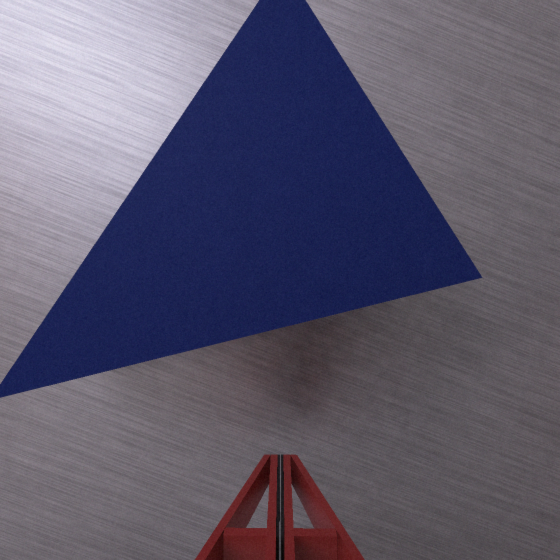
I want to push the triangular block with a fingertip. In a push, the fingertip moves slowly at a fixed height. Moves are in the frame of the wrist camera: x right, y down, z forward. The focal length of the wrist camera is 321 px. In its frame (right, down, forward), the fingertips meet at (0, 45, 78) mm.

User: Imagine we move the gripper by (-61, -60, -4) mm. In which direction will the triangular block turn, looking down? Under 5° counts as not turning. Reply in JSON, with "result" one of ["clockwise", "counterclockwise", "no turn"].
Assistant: {"result": "clockwise"}
